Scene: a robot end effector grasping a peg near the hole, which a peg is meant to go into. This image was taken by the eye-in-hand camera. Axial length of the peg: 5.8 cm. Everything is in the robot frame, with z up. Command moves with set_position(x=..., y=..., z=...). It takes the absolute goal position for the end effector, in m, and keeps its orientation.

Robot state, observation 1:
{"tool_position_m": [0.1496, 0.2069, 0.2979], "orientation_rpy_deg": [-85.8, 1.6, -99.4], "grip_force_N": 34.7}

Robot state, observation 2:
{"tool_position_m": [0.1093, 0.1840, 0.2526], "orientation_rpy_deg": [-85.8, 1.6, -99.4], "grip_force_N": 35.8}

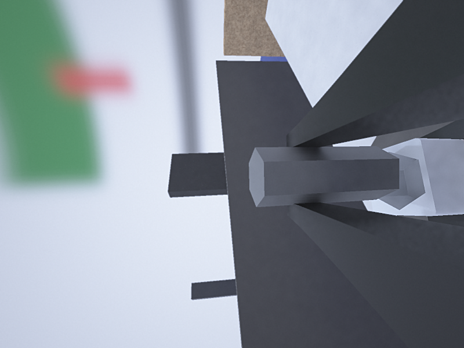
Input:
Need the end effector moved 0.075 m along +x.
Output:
set_position(x=0.1843, y=0.1840, z=0.2526)
